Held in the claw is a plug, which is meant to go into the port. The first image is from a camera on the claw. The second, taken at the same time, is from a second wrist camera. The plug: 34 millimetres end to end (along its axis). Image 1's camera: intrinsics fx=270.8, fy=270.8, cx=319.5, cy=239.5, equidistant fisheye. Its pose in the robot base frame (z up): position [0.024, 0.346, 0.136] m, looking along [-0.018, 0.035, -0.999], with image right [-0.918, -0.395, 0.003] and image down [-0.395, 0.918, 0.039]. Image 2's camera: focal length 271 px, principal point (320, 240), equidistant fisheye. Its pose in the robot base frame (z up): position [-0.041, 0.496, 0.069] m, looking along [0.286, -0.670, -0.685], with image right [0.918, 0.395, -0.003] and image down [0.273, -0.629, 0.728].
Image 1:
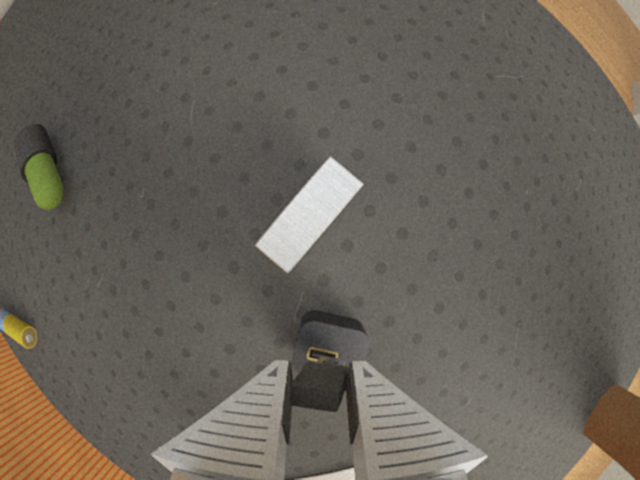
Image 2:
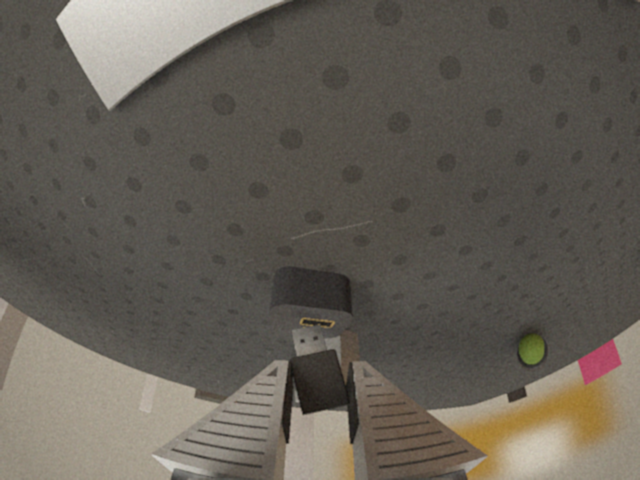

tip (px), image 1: (332, 361)
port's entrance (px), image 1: (322, 356)
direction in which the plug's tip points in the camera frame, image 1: [0.23, 0.03, 0.97]
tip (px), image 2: (306, 328)
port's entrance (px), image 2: (317, 323)
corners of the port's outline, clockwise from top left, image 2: (303, 318), (333, 322), (329, 327), (301, 323)
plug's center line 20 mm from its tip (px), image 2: (317, 374)
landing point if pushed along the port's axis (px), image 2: (306, 321)
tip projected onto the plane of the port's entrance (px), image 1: (332, 358)
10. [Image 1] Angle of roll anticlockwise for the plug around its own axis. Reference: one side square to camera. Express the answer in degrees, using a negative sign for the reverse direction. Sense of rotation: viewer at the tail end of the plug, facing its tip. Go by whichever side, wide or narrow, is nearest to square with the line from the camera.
21
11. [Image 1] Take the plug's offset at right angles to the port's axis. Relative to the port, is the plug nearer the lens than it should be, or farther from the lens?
Farther
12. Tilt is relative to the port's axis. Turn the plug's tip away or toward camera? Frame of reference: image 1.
toward
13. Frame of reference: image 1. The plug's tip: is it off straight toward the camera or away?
Away, by 5°.
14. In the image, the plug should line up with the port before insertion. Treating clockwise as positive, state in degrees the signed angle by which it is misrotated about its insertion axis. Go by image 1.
-13°
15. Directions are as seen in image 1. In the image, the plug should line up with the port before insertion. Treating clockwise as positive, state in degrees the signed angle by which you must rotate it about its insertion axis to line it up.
+13°
